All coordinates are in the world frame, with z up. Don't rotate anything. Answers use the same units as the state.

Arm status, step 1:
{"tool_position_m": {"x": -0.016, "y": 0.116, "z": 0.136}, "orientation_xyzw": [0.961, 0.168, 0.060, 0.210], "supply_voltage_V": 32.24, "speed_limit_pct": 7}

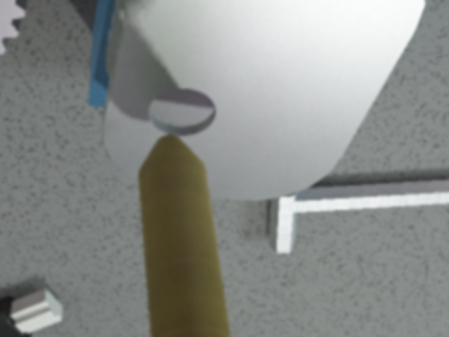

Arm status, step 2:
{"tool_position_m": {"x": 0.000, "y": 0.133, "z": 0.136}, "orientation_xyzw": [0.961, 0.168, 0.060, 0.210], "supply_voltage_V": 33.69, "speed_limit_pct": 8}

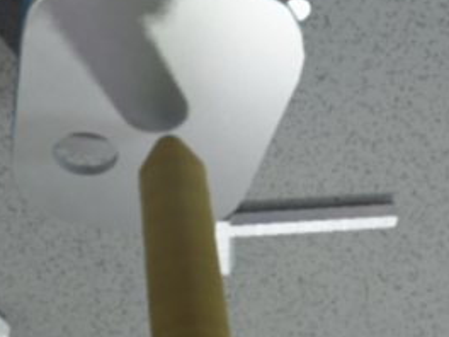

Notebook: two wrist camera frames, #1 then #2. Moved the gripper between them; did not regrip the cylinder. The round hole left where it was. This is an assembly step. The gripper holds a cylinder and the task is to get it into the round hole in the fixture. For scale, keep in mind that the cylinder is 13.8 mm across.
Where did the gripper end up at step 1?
{"x": -0.016, "y": 0.116, "z": 0.136}
